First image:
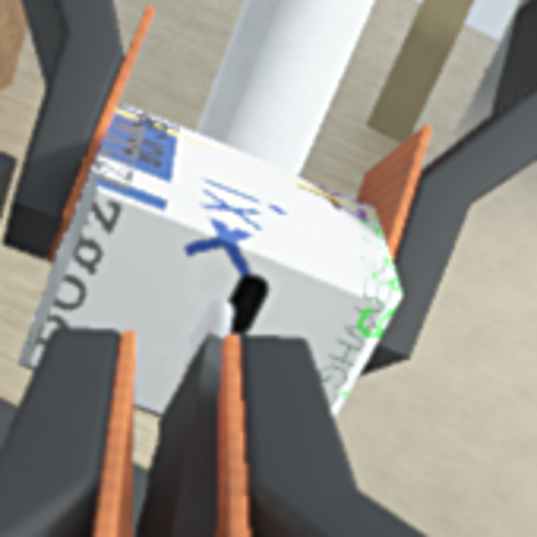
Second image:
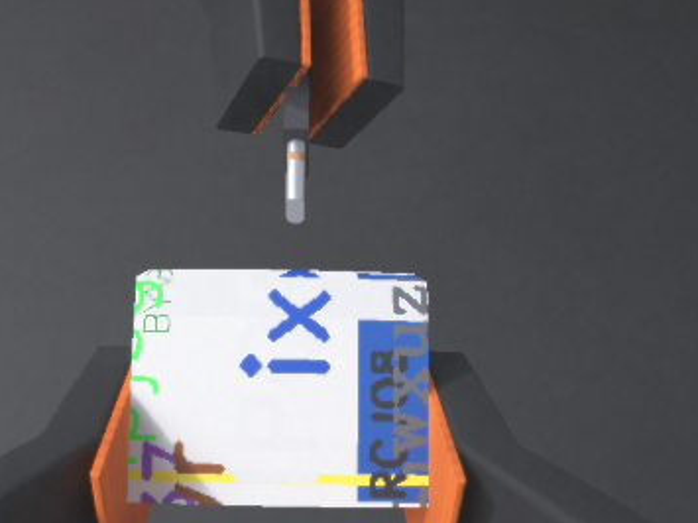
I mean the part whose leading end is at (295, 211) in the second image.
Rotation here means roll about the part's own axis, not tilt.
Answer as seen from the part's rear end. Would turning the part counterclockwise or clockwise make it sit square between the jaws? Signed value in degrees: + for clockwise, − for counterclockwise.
-22
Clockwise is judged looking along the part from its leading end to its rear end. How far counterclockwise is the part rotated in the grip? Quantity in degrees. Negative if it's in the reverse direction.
+22
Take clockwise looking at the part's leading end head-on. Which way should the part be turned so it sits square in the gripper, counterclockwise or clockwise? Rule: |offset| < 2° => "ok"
Clockwise
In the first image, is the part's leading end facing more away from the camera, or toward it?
Away
